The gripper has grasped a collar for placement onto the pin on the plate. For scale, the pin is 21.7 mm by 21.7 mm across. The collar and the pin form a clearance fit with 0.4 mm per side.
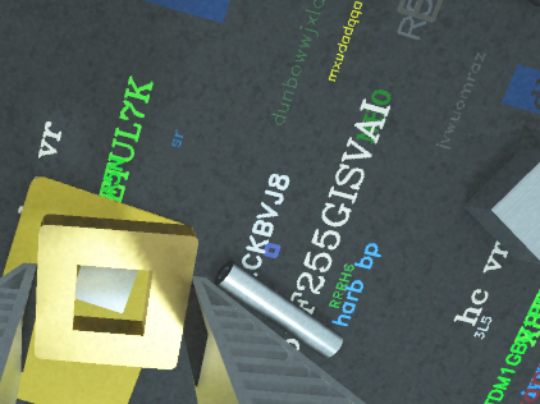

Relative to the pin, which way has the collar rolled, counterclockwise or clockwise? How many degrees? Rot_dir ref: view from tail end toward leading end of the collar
14° counterclockwise
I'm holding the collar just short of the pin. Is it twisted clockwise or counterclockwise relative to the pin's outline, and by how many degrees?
Counterclockwise, 14 degrees.
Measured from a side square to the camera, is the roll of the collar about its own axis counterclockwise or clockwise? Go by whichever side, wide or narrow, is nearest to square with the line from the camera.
Clockwise
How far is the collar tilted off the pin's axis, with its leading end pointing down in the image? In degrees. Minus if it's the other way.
-13
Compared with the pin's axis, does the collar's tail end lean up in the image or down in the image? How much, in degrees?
13° down
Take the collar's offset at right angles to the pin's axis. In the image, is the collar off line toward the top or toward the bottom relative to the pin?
Toward the top
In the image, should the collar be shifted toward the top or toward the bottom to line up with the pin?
Toward the bottom
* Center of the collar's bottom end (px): [111, 287]
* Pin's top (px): [105, 279]
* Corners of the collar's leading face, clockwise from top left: [42, 213], [195, 225], [172, 353], [37, 342]
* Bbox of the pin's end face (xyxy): [70, 244, 141, 313]
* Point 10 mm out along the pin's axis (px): [107, 285]
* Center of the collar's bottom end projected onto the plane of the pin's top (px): [102, 263]
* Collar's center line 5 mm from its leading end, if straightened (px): [112, 291]
